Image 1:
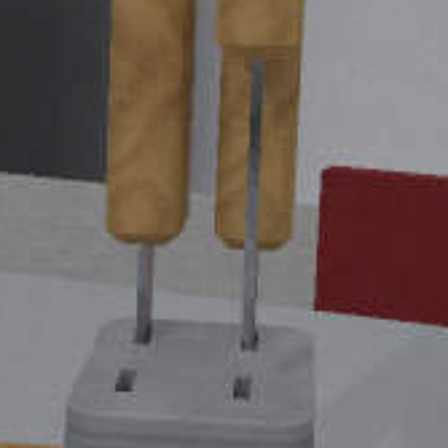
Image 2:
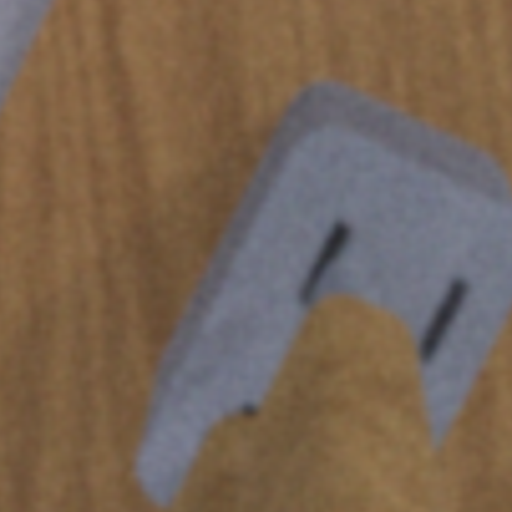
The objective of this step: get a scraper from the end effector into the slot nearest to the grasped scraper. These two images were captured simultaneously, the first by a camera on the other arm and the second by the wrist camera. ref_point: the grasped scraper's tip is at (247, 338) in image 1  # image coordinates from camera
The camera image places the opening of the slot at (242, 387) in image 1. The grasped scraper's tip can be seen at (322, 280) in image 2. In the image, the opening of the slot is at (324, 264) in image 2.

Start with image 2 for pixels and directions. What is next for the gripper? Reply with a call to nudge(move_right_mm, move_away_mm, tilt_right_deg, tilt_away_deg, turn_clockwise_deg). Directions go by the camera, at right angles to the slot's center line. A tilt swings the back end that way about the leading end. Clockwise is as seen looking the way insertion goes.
nudge(0.3, 0.0, 0, 0, 0)
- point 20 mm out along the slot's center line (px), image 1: (248, 255)
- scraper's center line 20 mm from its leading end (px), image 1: (252, 205)
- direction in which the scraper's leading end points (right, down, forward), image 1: [-0.03, 0.99, 0.17]
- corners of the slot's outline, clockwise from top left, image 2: (336, 220), (353, 228), (312, 309), (295, 301)
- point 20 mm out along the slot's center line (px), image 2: (326, 309)
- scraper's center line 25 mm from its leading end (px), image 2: (325, 341)
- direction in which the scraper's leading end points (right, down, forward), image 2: [-0.02, -0.13, 0.99]
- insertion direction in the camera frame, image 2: [-0.01, -0.13, 0.99]
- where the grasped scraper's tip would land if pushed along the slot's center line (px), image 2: (321, 264)
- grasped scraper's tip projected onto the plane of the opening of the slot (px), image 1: (244, 387)
